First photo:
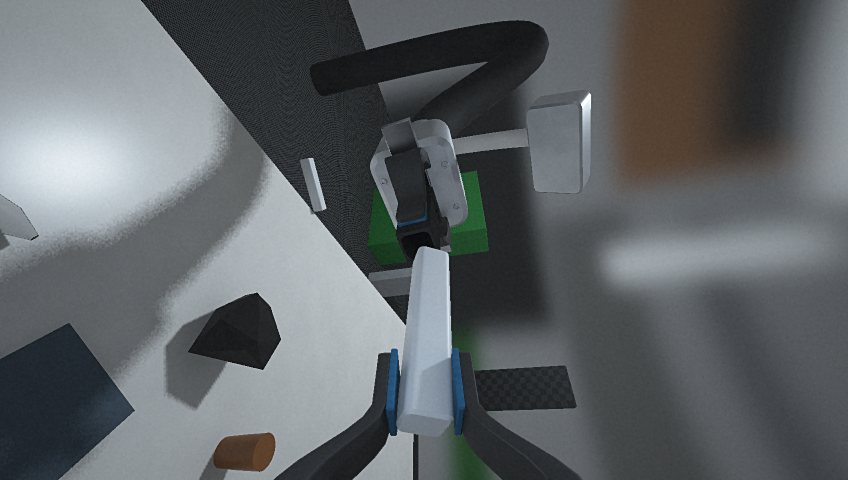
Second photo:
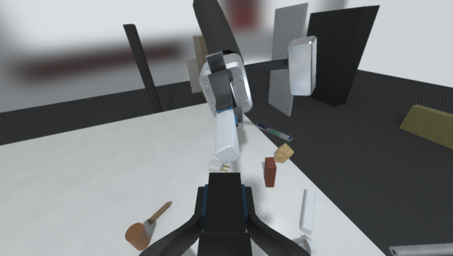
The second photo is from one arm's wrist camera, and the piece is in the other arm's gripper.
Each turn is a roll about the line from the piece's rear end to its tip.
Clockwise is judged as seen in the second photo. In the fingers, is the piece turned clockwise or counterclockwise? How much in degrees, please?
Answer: counterclockwise, 17°
